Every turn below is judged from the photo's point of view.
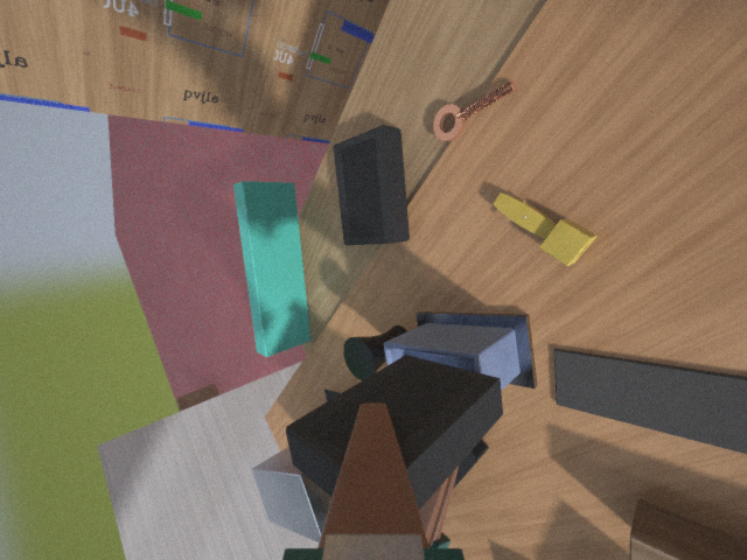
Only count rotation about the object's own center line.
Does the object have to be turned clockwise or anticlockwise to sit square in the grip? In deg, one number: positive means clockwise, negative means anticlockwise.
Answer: 9
